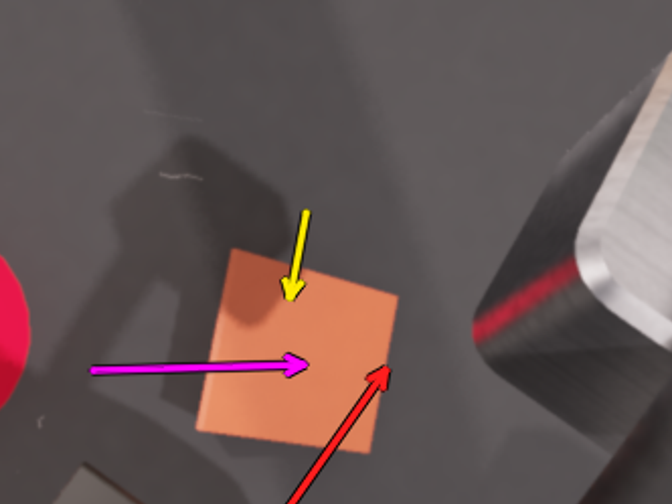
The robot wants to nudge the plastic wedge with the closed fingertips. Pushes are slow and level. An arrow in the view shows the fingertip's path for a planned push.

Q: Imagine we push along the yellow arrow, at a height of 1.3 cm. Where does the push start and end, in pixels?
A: From (306, 212) to (290, 297)

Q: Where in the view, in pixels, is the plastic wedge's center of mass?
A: (278, 353)

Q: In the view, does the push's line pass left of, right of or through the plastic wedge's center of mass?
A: Through it

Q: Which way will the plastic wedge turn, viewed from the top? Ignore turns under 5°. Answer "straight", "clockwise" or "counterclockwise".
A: straight
